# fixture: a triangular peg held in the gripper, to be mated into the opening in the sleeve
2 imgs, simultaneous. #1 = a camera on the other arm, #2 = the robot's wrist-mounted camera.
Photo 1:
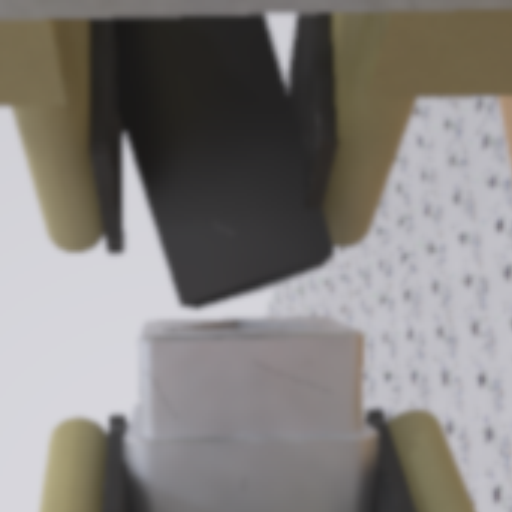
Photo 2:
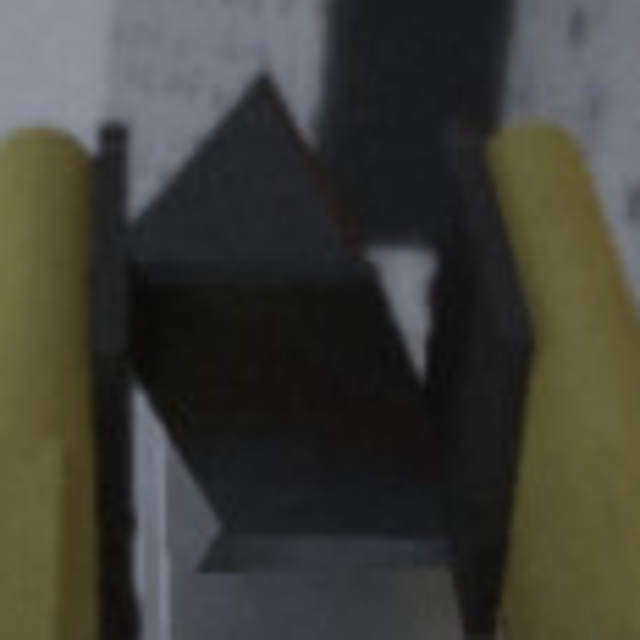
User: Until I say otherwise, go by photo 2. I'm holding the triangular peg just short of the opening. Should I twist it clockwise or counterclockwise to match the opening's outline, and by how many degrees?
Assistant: Counterclockwise, 11 degrees.
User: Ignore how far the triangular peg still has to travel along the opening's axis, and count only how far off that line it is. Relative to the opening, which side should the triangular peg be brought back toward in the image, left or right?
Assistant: Left
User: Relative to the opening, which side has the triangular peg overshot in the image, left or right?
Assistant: Right
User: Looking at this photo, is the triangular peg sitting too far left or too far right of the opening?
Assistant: It's sitting too far right.
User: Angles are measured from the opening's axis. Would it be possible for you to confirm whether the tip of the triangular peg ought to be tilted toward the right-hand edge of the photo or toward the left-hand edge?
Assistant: It ought to be tilted toward the left-hand edge.
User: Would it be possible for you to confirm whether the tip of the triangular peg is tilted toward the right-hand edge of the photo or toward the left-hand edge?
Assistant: It is tilted toward the right-hand edge.
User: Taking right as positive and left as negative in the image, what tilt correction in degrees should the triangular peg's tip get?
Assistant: -18°
